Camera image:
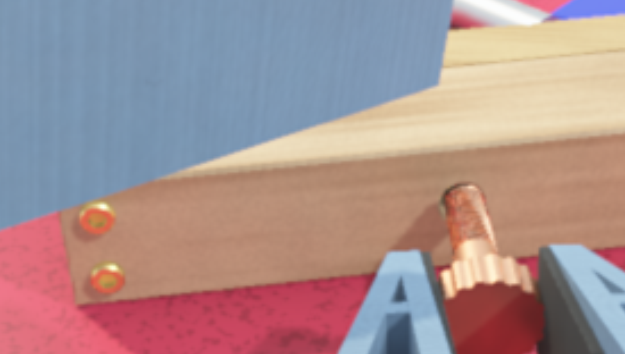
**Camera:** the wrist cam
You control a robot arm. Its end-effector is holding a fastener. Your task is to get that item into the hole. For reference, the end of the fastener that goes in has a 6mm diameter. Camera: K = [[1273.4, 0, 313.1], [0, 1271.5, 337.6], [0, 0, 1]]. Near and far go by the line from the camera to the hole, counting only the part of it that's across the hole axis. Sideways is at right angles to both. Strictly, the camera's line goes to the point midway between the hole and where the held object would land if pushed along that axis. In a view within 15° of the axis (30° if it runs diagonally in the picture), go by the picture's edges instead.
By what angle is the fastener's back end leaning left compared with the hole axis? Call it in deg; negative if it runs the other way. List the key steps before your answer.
Tip at (464, 202)
20 mm back along its center line: (480, 283)
If it were straight, that would be at (498, 281)
The difference has a component of 16.7 px left
At about 7.71 px/mm, that's 16.7 / 7.71 = 2.2 mm
Its back end leans asin(2.2 / 20) = 6° that way, so its tip points right
=> 6
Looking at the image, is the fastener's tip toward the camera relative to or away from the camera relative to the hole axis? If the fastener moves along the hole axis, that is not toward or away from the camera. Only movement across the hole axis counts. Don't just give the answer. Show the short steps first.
Tip at (464, 202), hole at (461, 203)
Gap along the axis ≈ 2.5 mm
Pushed straight in, it lands at (460, 193)
Its miss has a component of 9.6 px toward the camera
Scale that way ≈ 5.69 px/mm
Offset = 9.6 / 5.69 = 1.7 mm
=> Toward
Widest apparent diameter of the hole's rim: 43 px
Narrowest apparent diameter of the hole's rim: 35 px
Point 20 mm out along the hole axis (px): (493, 281)
